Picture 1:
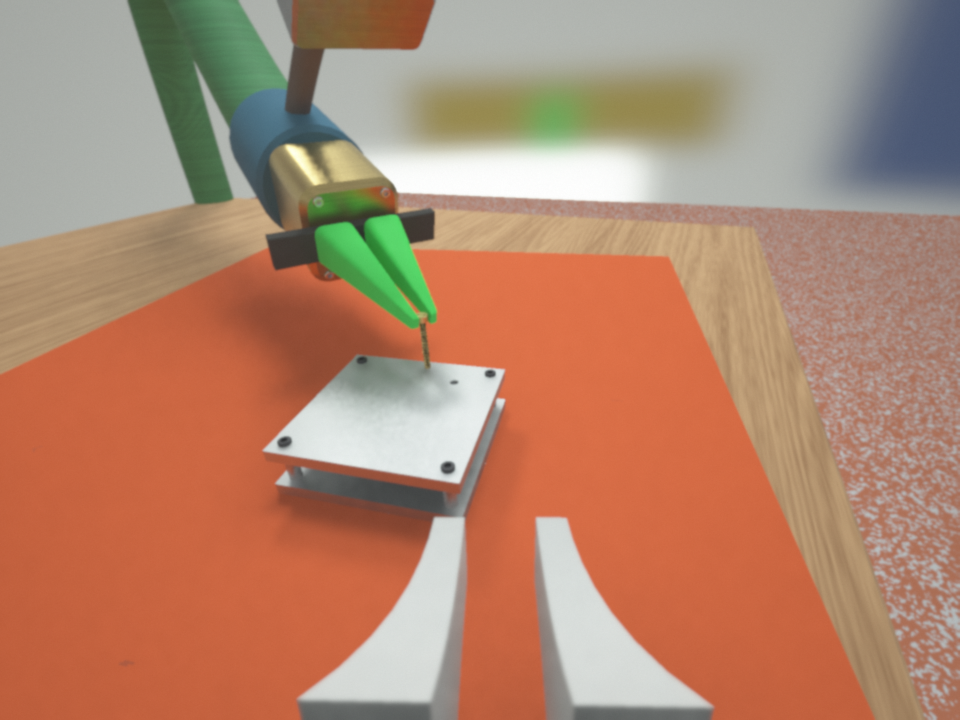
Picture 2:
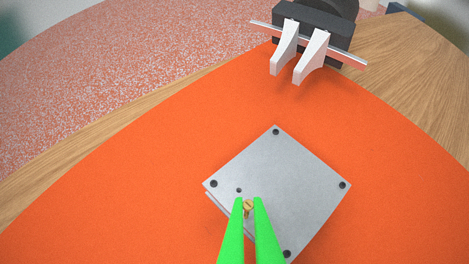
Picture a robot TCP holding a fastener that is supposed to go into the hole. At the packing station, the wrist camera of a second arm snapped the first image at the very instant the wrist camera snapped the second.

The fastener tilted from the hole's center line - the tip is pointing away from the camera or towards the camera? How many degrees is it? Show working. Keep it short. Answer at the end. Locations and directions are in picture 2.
If it were straight, the fastener would be seen about 15° from end-on
It's seen about 14° from end-on
Its back end leans 15 - 14 = 1° towards the camera, so its tip points away from the camera
Final answer: away, 1°
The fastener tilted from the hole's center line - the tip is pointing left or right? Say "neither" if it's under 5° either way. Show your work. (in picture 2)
Tip at [245, 217]
20 mm back along its center line: [247, 207]
If it were straight, that would be at [247, 207]
The difference has a component of 0.1 px right
At about 1.96 px/mm, that's 0.1 / 1.96 = 0.1 mm
Its back end leans asin(0.1 / 20) = 0° that way
Final answer: neither
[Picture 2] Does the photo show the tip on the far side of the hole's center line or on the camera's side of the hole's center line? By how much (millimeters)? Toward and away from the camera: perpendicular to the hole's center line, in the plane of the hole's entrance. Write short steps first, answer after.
Picture 2: tip at [245, 217], hole at [239, 190]
Picture 1: tip at [427, 367], hole at [454, 382]
Let g be the gap along the axis, d the offset away from picture 2's camera, and s the offset to the right in picture 2
s ≈ 5.6 mm
In picture 2 it looks -16.2 mm out along the axis: 0.37 g + 0.93 d - 0.05 s = -16.2
In picture 1 it looks 7.7 mm out along the axis: 0.84 g - 0.5 d - 0.19 s = 7.7
Solving: g = 0.2 mm, d = -17.2 mm
Final answer: camera's side, 17.2 mm
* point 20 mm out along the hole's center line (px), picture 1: [450, 341]
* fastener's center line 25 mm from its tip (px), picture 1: [421, 317]
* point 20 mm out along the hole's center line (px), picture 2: [239, 176]
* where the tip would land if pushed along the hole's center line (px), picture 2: [245, 217]
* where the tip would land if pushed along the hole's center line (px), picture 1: [427, 367]
